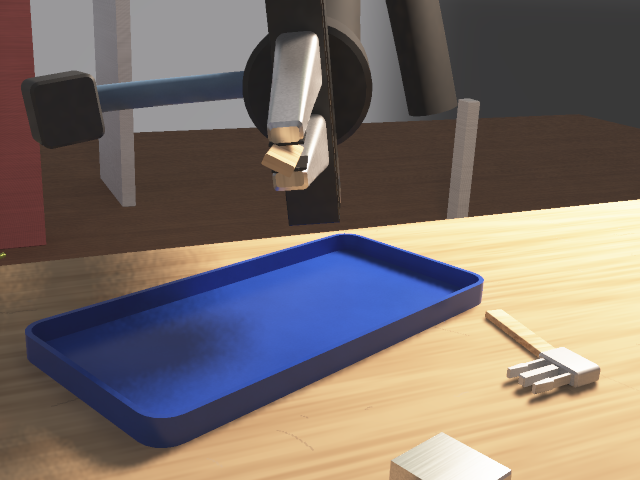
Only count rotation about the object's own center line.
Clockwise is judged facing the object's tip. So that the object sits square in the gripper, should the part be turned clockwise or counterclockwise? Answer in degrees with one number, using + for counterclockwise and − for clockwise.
31

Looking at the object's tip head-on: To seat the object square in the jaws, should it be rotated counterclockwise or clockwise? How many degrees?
counterclockwise, 31 degrees

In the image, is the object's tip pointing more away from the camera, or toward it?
toward
